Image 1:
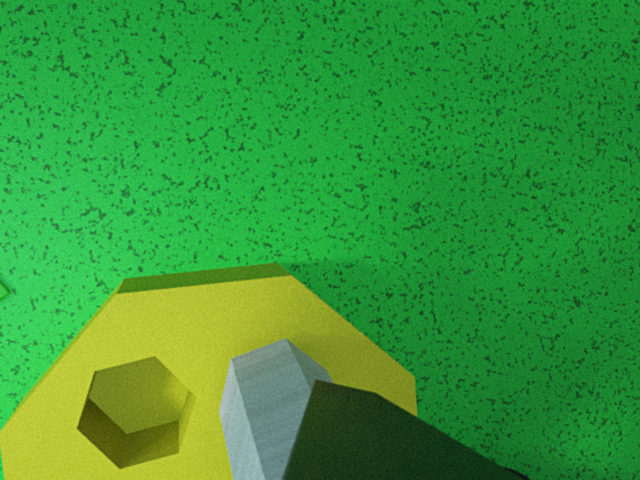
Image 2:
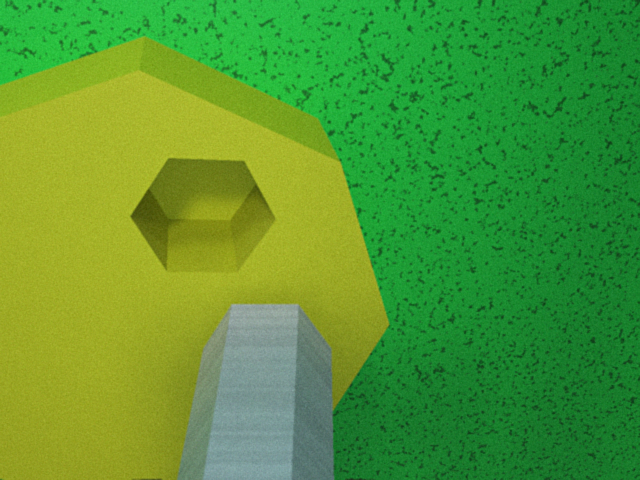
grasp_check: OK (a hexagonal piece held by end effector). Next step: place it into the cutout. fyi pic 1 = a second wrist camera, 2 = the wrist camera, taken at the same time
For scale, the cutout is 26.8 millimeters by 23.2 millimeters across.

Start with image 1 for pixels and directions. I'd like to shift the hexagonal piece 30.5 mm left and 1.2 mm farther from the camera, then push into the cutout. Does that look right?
Not yet. Tilt the hexagonal piece's rear end 10.6° closer to the camera, pivoting on its tip. Twist it 6.5° clockwise, as seen from its rear end. Then make that move, and slide it straight in.
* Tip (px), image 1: (273,390)
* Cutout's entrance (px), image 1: (137,412)
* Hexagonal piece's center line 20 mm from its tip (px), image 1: (290,436)
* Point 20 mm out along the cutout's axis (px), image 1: (131,445)
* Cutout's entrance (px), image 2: (204,217)
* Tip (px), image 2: (267,348)
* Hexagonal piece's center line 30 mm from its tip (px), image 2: (256,467)
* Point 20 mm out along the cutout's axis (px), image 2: (208,272)
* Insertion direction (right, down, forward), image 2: [-0.17, -0.46, 0.87]
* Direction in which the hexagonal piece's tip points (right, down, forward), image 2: [0.00, -0.54, 0.84]
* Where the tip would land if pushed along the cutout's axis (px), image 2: (265,339)
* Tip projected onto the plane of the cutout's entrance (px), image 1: (271,386)
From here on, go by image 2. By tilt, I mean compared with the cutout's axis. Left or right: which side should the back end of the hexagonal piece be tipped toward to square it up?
Right
